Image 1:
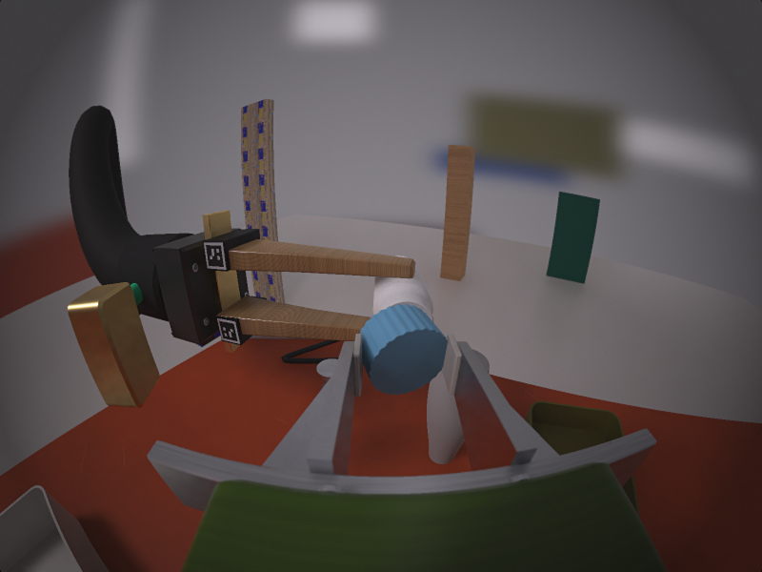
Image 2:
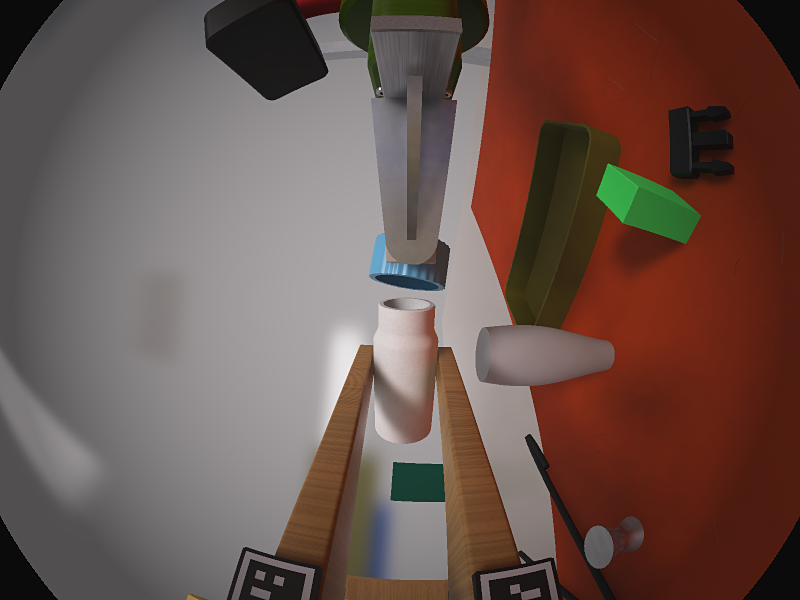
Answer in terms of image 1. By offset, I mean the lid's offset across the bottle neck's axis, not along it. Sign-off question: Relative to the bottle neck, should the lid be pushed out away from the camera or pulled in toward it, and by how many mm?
Out away from the camera, 1.0 mm
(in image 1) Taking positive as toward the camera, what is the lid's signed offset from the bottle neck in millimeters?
+1.0 mm
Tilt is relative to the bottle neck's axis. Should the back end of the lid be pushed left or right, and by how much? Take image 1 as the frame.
Left, 17.9°
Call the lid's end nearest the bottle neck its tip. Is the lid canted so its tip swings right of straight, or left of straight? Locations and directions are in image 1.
Left
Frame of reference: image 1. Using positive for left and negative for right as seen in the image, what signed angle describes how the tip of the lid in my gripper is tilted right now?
17.9°
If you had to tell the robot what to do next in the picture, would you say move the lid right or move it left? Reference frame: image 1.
I'd say move it right.
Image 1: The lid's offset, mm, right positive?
-5.0 mm
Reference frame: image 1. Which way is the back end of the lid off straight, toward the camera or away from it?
Away from the camera, by 10.9°.
